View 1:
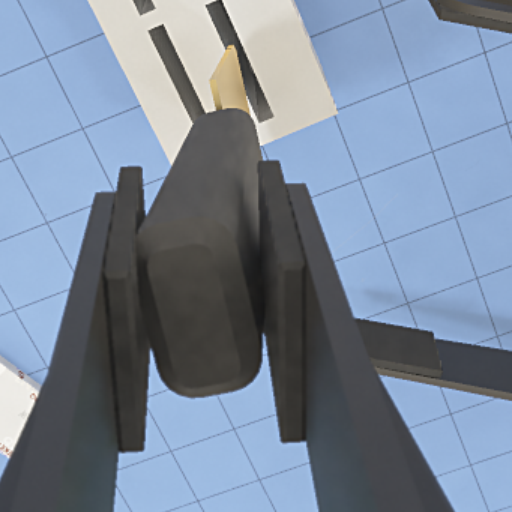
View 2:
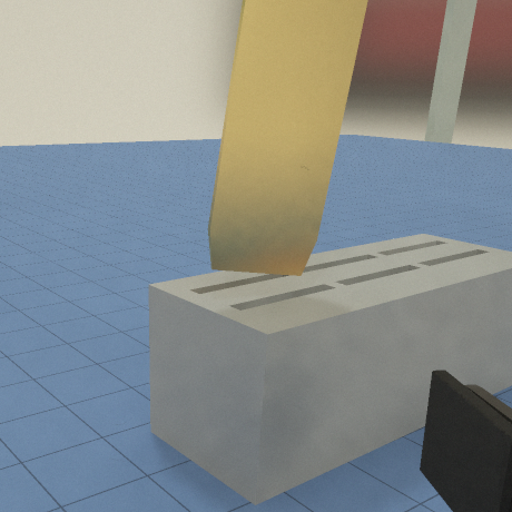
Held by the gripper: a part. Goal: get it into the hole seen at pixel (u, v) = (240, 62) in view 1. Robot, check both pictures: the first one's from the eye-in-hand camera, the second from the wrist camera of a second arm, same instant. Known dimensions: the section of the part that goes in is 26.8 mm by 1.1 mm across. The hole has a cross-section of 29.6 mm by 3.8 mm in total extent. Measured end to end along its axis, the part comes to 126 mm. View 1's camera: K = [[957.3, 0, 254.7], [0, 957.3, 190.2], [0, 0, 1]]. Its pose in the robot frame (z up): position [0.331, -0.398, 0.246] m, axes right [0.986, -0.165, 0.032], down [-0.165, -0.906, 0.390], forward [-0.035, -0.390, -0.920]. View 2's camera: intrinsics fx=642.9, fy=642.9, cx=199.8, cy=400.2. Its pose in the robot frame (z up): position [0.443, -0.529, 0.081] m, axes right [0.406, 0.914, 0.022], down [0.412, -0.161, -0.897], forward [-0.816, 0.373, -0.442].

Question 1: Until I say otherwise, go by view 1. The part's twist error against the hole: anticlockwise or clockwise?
The twist error is clockwise.

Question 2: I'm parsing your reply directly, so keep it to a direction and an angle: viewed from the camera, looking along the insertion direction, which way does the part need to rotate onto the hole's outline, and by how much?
counterclockwise 11°

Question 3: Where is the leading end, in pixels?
[246, 101]

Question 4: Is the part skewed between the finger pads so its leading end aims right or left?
right

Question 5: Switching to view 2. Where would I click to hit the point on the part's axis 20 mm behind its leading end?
[275, 174]

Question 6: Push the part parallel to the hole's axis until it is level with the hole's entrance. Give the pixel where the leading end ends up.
[256, 299]

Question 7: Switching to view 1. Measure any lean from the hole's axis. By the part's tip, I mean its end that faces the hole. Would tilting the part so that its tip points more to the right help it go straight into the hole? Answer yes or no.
no

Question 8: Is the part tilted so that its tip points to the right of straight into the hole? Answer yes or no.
yes

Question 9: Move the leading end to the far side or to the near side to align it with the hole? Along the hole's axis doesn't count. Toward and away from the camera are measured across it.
near side

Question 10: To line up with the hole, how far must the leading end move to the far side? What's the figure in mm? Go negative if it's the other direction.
-7

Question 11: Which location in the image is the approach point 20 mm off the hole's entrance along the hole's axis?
[242, 88]

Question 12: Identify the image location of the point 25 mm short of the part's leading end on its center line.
[241, 121]

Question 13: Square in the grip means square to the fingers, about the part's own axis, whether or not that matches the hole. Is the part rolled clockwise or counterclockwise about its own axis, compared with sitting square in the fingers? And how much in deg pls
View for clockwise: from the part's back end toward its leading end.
11° counterclockwise

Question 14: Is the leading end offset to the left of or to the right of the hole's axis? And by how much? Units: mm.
1 mm right

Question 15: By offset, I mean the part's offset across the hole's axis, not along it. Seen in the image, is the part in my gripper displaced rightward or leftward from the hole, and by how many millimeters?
Rightward, 1 mm

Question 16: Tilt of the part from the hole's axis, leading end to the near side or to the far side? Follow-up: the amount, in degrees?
9° to the far side

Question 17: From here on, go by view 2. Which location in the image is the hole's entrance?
[285, 296]

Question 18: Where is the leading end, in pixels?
[257, 272]

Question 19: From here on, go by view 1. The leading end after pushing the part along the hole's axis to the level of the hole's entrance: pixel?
[245, 93]

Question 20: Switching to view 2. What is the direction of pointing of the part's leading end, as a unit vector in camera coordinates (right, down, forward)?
[-0.15, 0.93, 0.35]

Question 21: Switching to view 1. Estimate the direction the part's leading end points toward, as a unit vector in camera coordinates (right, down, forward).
[0.03, -0.25, 0.97]

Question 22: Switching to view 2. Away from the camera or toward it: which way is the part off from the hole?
toward

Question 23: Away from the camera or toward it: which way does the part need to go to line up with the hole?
away
